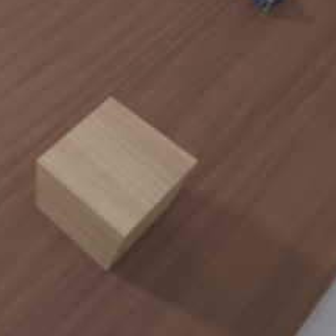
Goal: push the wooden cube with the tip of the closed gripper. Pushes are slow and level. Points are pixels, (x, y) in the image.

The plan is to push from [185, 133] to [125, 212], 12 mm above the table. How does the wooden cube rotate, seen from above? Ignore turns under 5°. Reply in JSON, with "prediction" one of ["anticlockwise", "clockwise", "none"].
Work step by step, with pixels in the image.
In the image, it goes mostly down.
The center of mass is at [108, 185]. Projected to the push's height, it's at [105, 195].
The push's line passes right of the center of mass.
Pushing down, right of the center of mass, turns it clockwise.
Answer: {"prediction": "clockwise"}
